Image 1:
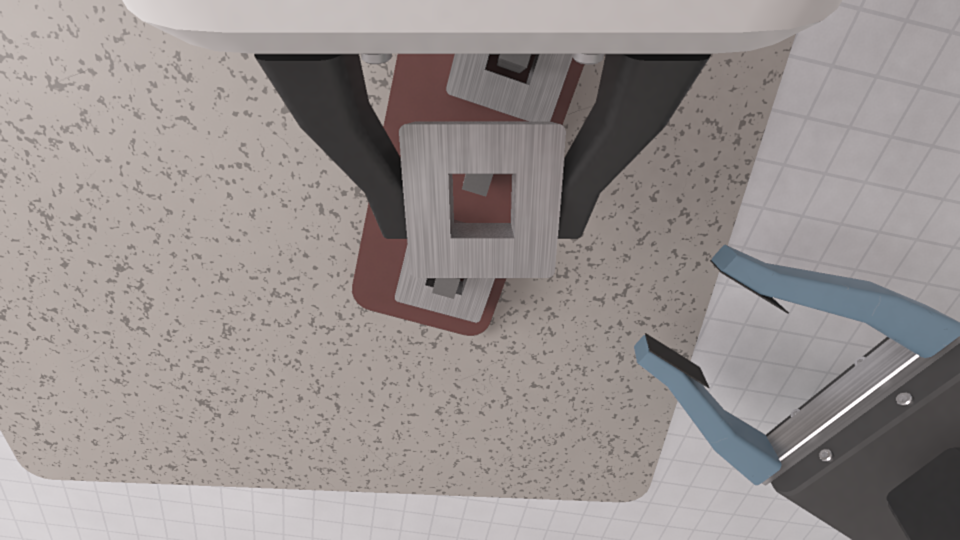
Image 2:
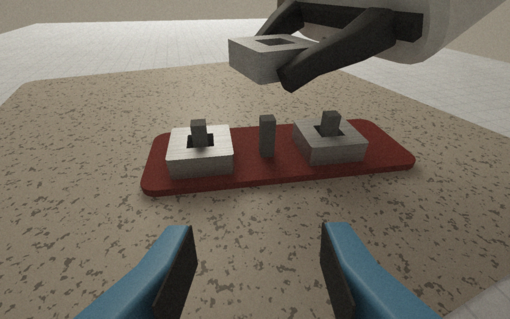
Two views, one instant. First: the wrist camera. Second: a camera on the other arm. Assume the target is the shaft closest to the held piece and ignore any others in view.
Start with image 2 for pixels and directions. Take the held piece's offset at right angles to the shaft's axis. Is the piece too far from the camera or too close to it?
Too close to the camera, by 0.7 mm.
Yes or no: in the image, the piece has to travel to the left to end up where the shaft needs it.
Yes
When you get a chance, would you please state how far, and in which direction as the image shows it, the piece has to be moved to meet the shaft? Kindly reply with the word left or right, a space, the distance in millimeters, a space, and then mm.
left 2.2 mm
